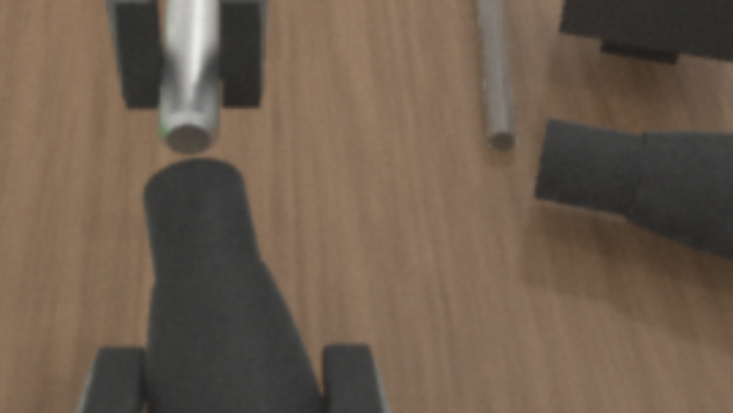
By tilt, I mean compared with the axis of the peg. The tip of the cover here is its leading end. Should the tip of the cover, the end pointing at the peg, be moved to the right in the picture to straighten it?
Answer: Yes
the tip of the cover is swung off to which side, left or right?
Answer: left
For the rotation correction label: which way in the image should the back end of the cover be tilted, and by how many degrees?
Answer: Left, 10°
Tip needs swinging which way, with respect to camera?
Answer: Away from the camera.
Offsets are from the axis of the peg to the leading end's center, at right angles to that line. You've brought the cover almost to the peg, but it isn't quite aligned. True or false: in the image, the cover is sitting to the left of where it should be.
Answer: False
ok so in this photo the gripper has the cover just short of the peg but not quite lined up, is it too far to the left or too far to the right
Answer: too far to the right
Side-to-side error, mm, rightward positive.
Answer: 1.2 mm
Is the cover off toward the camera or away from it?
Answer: away
